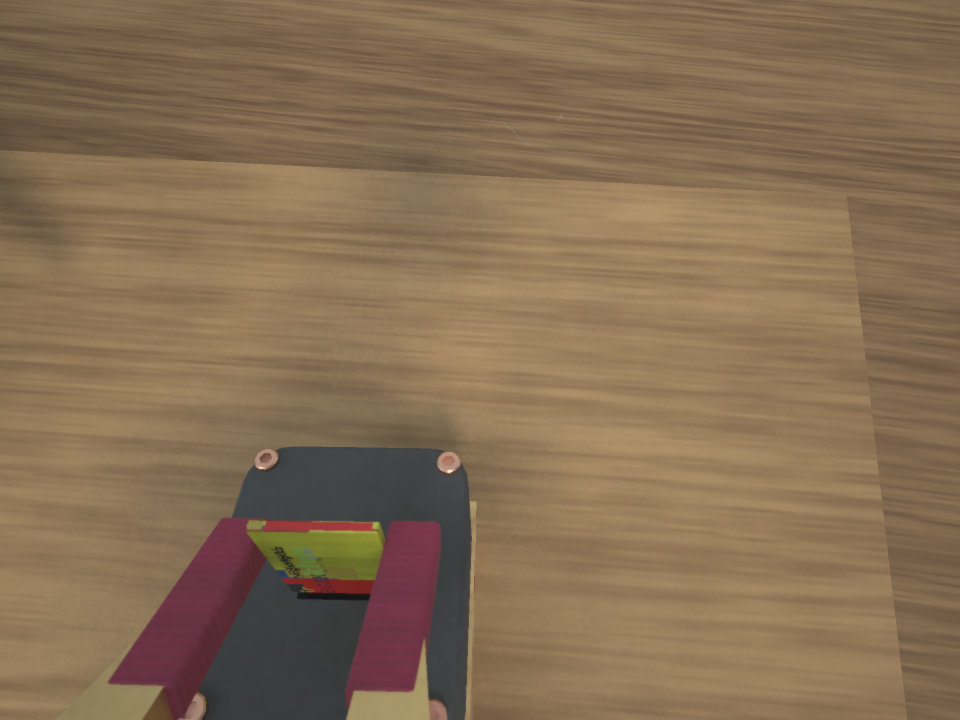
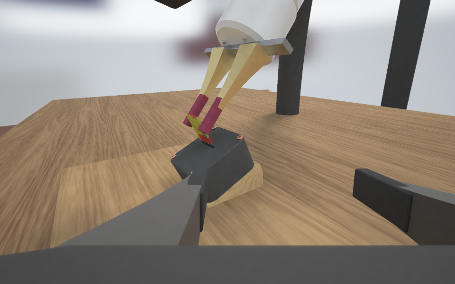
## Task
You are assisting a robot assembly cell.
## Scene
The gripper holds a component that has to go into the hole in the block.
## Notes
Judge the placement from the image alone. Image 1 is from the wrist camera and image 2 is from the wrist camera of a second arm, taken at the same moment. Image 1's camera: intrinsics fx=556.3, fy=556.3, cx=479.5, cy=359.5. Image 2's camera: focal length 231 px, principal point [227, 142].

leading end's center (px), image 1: [347, 588]
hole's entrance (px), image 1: [350, 594]
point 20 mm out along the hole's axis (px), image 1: [331, 563]
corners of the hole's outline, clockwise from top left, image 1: [298, 587], [404, 589], [403, 601], [296, 599]
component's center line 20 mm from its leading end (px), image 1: [327, 552]
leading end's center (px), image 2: [206, 141]
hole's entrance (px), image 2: [207, 144]
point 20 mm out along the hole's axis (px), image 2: [199, 128]
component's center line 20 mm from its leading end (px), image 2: [197, 125]
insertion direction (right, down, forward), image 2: [0.35, 0.79, 0.50]
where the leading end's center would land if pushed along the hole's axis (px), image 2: [207, 144]
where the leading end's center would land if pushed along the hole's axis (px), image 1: [350, 594]
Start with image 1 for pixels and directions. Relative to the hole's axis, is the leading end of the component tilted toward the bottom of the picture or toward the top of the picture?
down
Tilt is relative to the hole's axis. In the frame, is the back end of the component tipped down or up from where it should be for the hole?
up
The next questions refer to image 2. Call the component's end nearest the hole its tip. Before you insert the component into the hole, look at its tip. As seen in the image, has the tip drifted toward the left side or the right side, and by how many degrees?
The right side, 2 degrees
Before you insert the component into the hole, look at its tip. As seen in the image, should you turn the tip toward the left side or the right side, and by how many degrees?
The left side, 2 degrees
